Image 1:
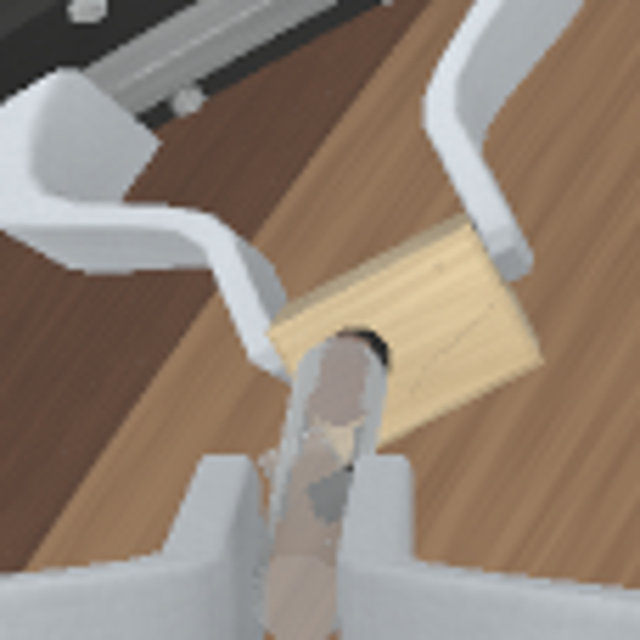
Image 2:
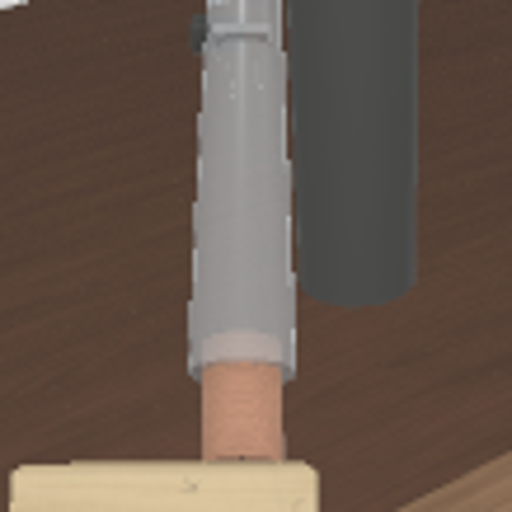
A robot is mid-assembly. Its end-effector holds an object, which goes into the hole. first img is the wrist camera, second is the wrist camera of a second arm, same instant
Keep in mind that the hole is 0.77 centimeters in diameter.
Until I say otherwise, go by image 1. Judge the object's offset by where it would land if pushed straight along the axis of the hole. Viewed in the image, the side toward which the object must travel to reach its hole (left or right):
Right
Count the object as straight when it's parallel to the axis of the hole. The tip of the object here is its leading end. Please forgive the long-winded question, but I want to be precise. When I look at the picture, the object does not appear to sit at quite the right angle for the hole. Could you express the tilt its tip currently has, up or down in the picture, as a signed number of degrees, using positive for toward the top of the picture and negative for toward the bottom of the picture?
+2°
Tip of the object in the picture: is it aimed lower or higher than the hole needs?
higher
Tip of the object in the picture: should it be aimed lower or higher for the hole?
lower
